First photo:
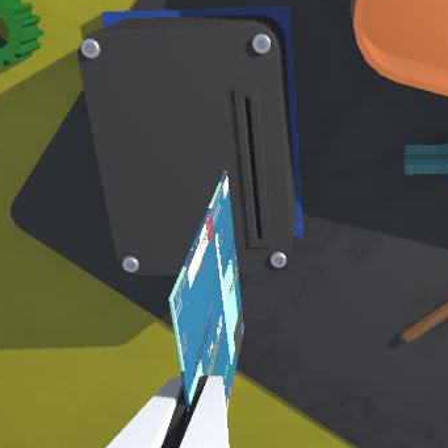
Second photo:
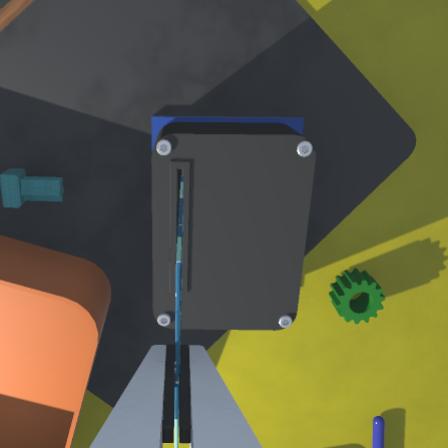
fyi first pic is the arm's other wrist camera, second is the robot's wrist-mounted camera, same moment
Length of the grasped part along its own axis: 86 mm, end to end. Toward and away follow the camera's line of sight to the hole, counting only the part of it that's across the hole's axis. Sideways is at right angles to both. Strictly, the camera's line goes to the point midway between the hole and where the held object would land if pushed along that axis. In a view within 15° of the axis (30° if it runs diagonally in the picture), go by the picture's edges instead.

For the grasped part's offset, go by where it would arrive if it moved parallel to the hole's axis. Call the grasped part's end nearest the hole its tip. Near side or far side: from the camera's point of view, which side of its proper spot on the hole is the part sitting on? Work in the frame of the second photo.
Near side
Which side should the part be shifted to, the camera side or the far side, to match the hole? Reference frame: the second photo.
The far side, 9.3 mm.
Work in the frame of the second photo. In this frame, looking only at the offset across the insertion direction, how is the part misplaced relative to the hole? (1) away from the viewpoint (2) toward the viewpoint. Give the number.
2
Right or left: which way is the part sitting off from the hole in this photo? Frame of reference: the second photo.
right
